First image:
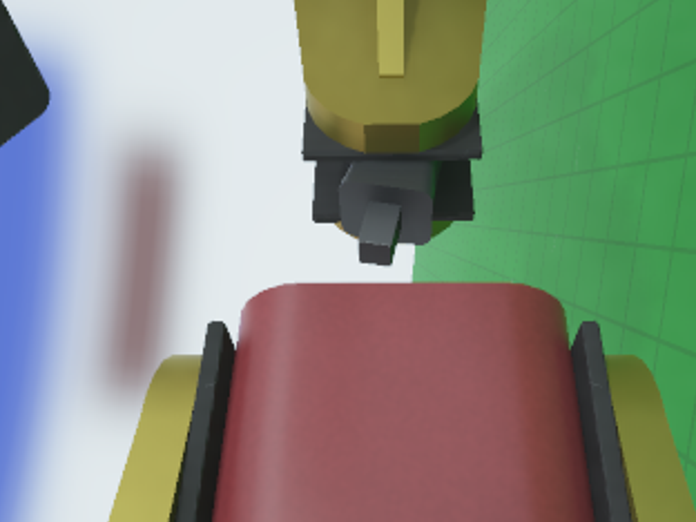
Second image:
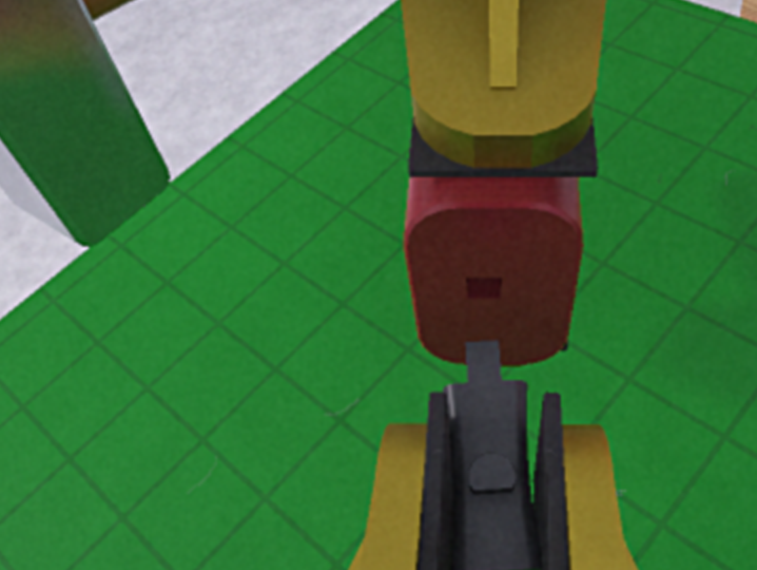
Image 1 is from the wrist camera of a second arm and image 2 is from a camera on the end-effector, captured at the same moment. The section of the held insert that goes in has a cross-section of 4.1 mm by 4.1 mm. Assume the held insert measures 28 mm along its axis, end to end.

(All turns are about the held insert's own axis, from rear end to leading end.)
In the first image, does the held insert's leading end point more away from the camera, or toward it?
toward
